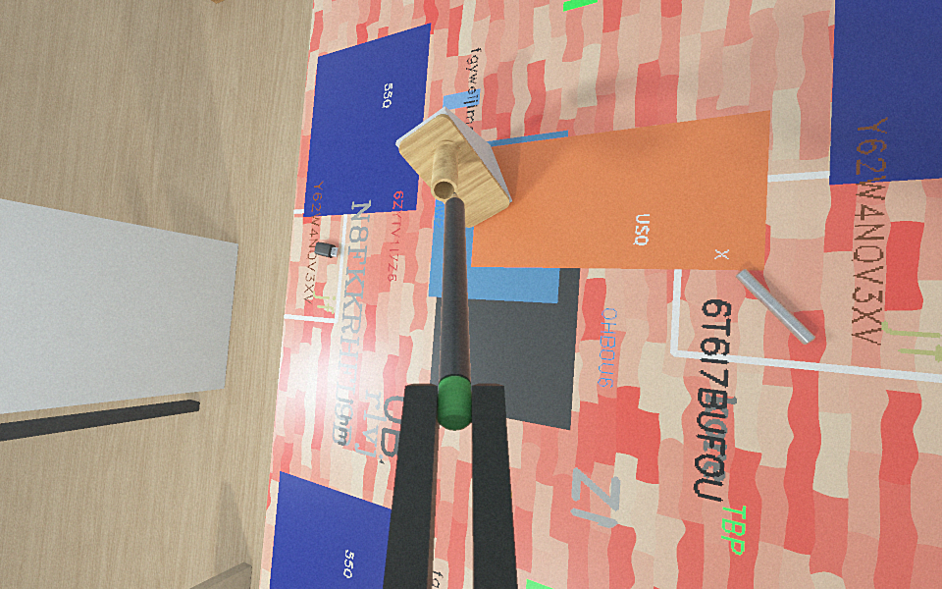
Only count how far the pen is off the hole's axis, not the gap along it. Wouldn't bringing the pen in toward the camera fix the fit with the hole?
No
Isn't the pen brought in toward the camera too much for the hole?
Yes
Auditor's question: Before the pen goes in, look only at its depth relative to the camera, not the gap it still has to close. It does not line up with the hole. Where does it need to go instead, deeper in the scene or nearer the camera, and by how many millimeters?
Deeper in the scene, 8.2 mm
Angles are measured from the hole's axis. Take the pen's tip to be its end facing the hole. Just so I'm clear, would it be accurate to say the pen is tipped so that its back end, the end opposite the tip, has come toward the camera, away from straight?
Yes
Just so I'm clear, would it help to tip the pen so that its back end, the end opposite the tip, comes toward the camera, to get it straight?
No
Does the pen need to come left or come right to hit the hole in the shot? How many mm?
Left, 5.8 mm
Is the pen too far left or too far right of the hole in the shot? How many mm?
Right, 5.8 mm
